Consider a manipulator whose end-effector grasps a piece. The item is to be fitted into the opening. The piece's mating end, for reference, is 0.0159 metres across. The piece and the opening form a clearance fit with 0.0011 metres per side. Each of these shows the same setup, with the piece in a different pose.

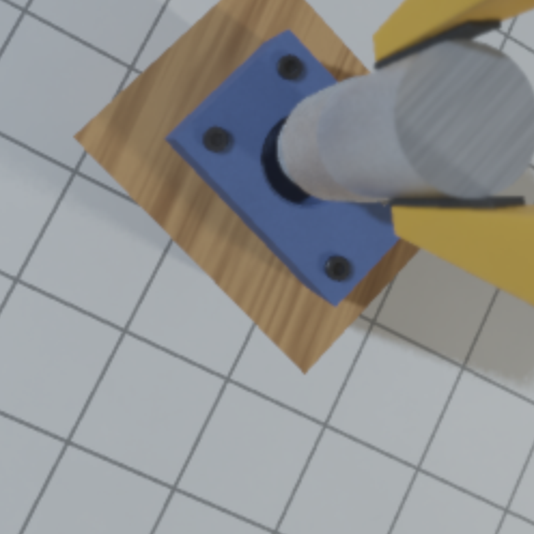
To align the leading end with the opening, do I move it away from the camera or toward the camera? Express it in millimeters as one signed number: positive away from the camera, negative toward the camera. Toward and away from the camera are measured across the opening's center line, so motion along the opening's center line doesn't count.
0

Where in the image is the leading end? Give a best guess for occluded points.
(316, 149)

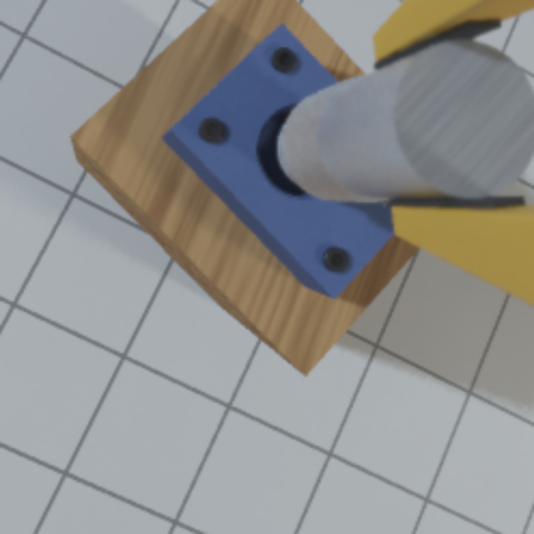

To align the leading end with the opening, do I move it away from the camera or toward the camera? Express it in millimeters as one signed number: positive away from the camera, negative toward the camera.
-1

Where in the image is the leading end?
(316, 149)

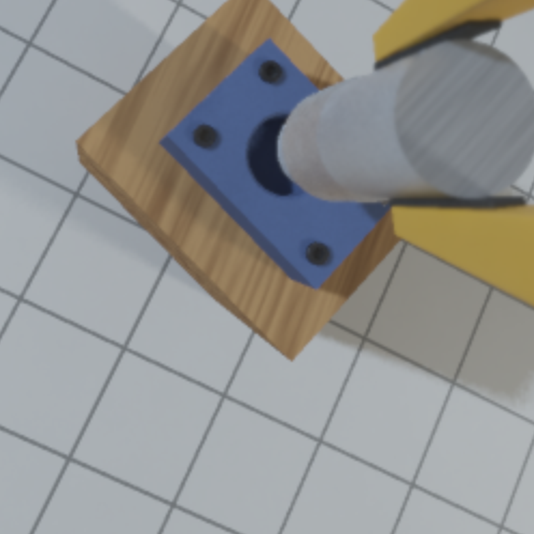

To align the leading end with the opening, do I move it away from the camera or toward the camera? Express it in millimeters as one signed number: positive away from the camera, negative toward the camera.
0

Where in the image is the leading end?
(316, 149)

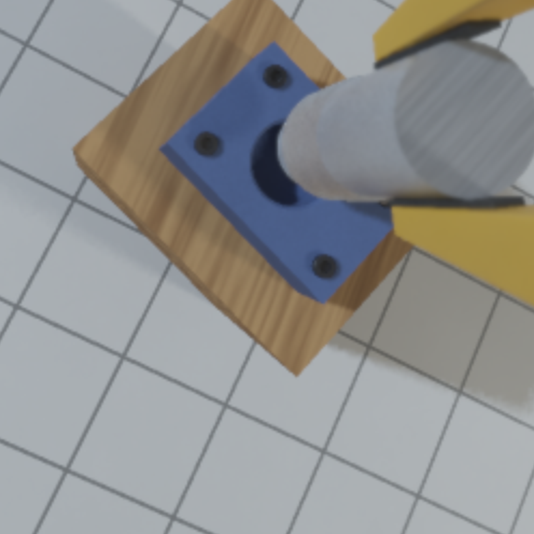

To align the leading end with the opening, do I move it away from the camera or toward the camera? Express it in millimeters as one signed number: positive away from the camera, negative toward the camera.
-1

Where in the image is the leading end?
(316, 148)

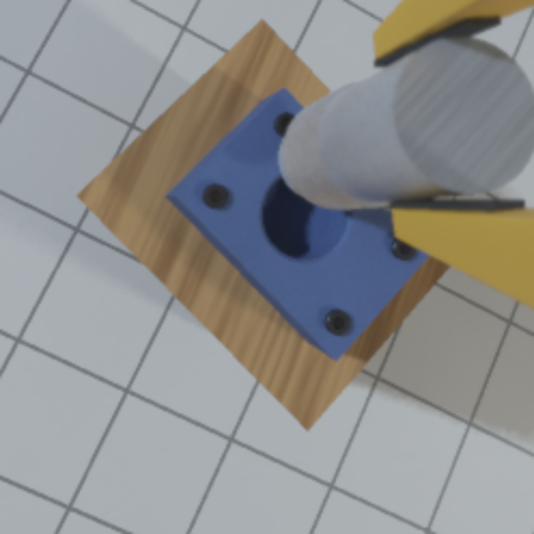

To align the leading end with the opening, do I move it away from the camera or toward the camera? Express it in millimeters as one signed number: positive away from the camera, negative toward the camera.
0

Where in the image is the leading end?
(317, 159)
